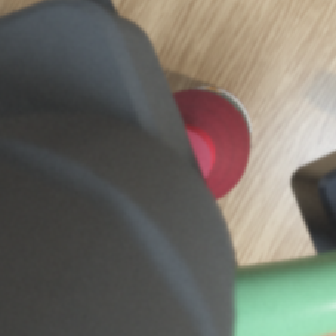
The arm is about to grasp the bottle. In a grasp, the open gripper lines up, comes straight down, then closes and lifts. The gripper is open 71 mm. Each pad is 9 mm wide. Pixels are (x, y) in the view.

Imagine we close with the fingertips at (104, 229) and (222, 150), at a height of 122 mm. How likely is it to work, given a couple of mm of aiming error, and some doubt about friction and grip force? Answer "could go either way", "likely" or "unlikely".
could go either way
